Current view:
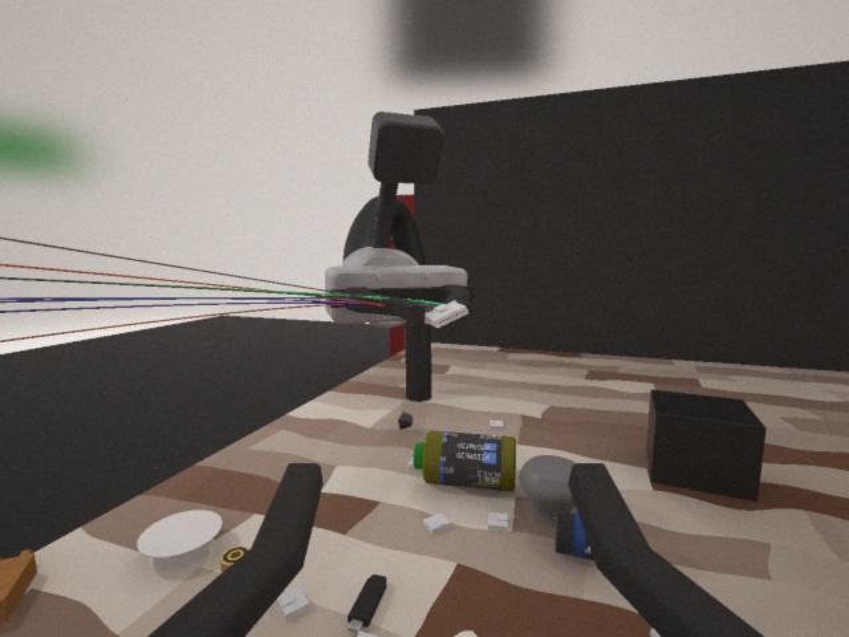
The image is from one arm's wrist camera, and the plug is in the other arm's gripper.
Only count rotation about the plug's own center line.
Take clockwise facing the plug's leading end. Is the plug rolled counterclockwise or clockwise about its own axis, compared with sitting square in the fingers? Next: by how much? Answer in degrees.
22° counterclockwise

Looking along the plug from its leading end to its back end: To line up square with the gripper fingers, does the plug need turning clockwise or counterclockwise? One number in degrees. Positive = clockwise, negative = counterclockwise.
22
